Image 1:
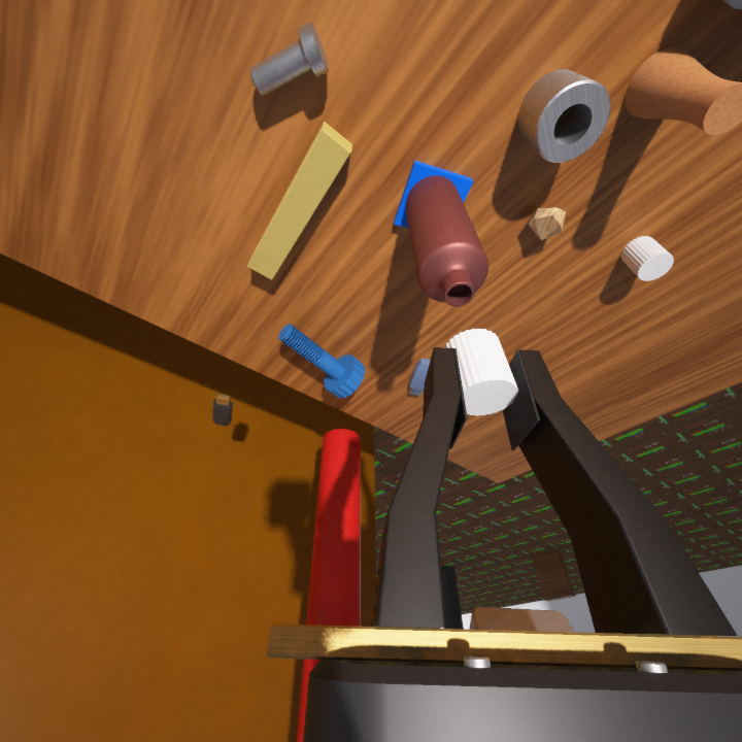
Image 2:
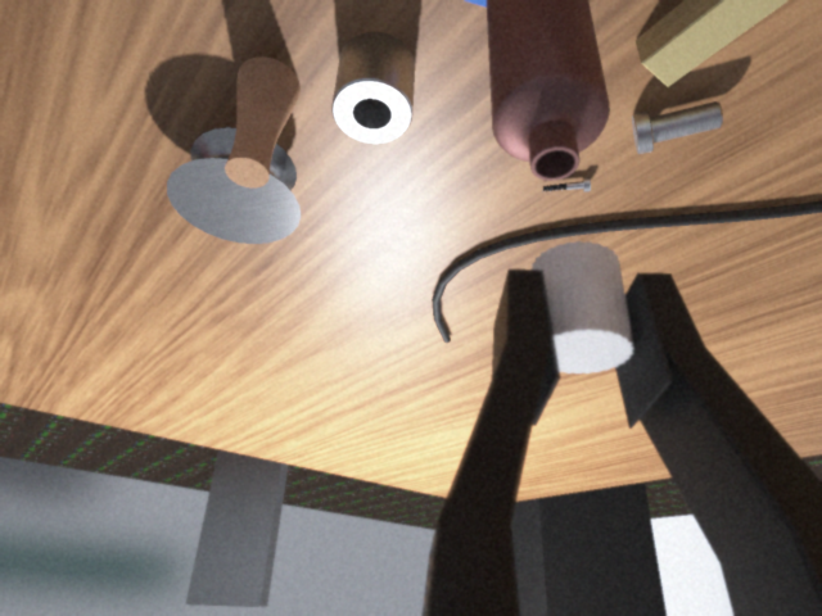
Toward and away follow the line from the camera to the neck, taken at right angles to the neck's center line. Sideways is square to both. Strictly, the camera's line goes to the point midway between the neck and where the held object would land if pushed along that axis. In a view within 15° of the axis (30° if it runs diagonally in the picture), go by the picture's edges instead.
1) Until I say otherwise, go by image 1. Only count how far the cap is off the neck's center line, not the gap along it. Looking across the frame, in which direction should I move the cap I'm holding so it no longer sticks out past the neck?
To the right.

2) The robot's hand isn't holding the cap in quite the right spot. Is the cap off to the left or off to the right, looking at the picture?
It's off to the left.

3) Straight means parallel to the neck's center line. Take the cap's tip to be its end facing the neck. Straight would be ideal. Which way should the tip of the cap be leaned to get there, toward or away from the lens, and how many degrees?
Away from the lens, 3°

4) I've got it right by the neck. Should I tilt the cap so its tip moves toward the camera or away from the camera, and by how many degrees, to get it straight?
Tip away from the camera, 3°

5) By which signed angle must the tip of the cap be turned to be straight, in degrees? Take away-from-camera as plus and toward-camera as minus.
+3°
